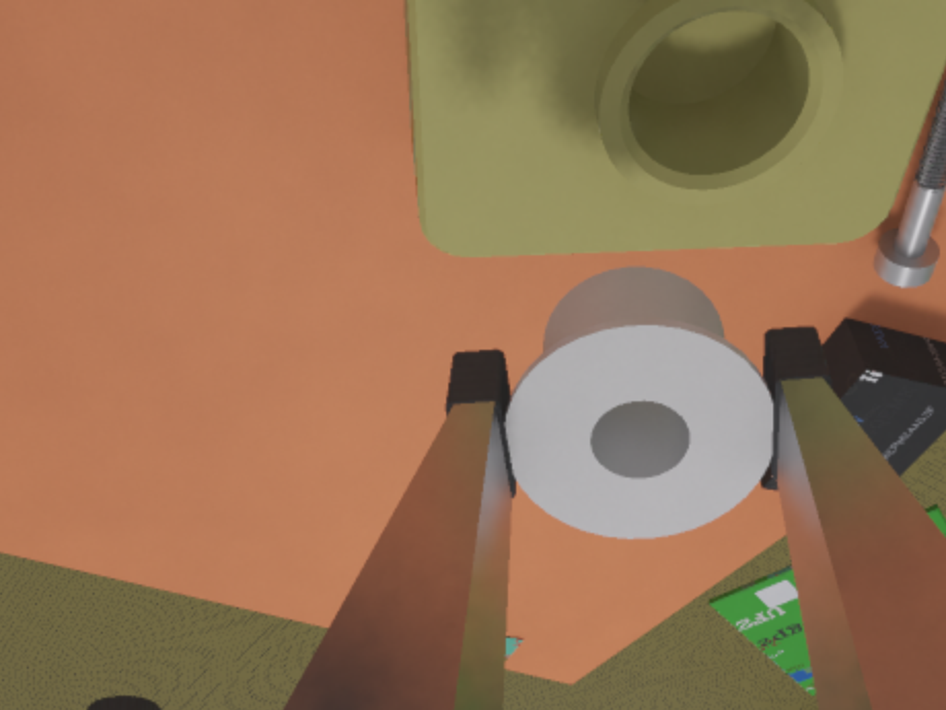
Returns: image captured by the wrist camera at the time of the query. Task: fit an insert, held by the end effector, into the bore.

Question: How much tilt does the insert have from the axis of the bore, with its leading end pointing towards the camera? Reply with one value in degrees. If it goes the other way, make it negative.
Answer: -14

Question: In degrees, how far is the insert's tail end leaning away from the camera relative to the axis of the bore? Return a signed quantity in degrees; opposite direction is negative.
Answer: -14

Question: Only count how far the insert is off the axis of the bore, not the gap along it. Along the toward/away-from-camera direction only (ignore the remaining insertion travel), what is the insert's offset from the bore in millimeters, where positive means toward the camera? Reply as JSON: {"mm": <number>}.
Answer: {"mm": -12}

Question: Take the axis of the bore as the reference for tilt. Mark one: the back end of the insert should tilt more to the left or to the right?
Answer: right

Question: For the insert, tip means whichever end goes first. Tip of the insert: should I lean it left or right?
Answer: Left.

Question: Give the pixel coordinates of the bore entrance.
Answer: [721, 105]

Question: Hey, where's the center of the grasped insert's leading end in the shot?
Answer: [633, 346]

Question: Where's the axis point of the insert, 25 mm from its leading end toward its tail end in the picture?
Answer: [640, 436]

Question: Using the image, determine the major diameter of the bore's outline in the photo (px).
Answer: 191 px

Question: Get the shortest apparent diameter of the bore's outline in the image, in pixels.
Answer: 152 px

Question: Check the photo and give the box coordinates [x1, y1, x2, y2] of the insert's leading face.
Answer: [543, 266, 724, 418]

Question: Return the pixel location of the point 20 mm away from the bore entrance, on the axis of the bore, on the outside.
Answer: [747, 173]

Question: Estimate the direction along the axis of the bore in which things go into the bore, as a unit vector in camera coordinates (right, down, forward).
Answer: [-0.16, -0.80, 0.58]

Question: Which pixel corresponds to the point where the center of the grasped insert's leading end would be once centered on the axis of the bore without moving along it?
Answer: [774, 246]

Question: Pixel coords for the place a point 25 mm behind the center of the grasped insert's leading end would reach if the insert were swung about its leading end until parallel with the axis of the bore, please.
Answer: [661, 458]

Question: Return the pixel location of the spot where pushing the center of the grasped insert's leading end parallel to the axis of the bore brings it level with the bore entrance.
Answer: [598, 204]
